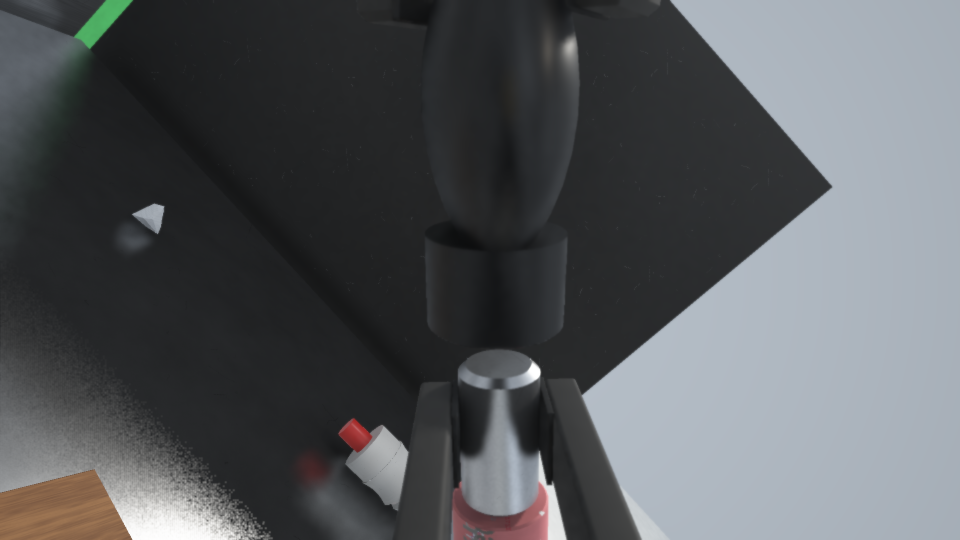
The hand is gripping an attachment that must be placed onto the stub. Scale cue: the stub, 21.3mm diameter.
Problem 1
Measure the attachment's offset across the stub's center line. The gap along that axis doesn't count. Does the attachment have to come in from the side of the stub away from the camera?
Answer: No

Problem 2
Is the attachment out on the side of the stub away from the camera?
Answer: No

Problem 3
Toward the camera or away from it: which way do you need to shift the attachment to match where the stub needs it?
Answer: Away

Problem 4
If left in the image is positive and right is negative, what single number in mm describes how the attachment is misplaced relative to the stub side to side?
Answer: +0.7 mm

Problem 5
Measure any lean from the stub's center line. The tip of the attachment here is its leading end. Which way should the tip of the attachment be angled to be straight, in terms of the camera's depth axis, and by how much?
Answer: Toward the camera, 2°

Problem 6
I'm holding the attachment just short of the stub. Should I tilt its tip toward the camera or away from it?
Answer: Toward the camera.

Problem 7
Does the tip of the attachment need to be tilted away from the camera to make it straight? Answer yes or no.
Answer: no
